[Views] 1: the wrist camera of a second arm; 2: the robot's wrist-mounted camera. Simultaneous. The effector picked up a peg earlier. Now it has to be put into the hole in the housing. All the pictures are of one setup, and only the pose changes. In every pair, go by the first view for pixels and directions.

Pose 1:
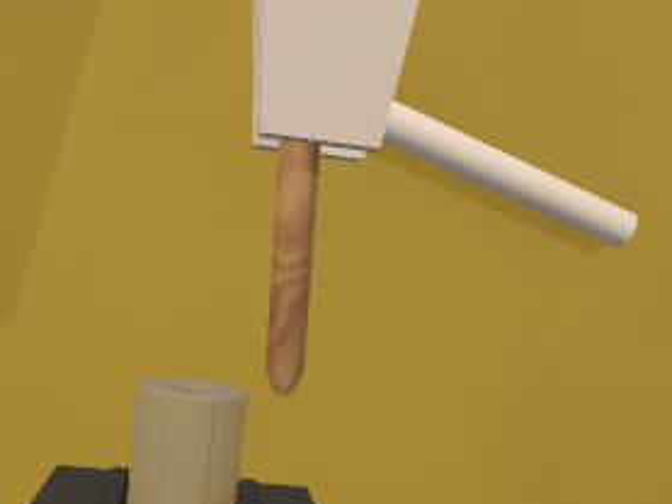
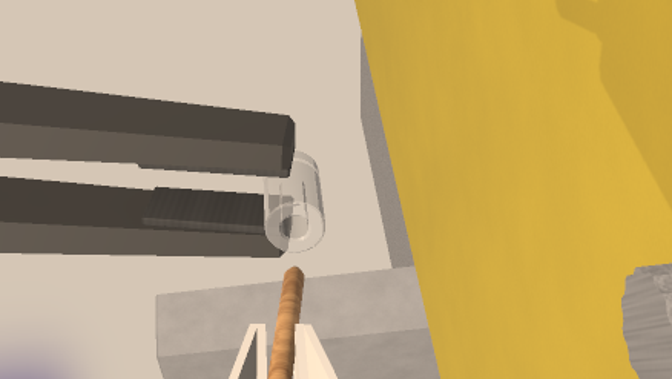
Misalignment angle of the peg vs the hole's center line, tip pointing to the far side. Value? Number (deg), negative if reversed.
7
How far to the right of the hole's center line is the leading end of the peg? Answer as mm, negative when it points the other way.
10.4
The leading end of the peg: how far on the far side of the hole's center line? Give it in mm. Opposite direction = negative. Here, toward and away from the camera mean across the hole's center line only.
0.9
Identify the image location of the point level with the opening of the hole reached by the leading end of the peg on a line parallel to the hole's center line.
[283, 395]
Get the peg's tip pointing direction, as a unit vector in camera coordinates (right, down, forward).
[-0.06, 0.94, 0.33]

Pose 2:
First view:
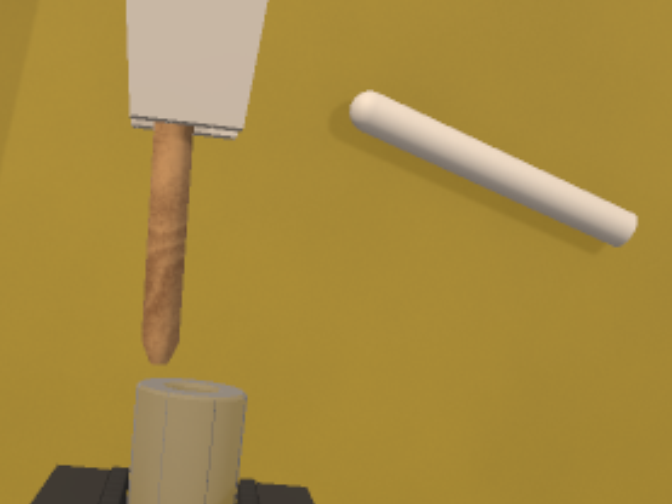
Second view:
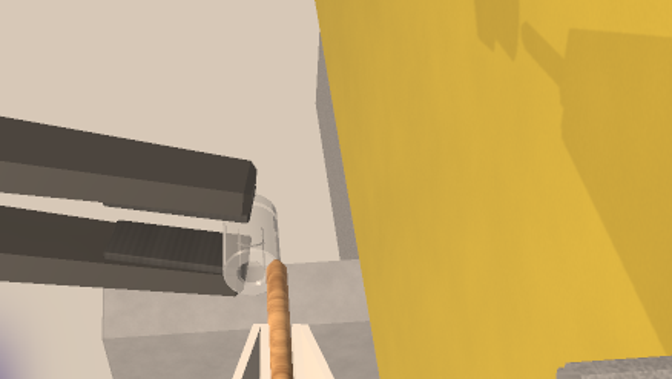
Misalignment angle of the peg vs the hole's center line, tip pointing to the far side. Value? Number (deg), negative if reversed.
1
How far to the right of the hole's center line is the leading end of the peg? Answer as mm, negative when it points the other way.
-4.1
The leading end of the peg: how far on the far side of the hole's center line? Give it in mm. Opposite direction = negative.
4.8
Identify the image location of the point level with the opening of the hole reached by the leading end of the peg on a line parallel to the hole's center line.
[157, 377]
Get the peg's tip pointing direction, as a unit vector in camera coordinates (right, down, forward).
[-0.10, 0.97, 0.23]
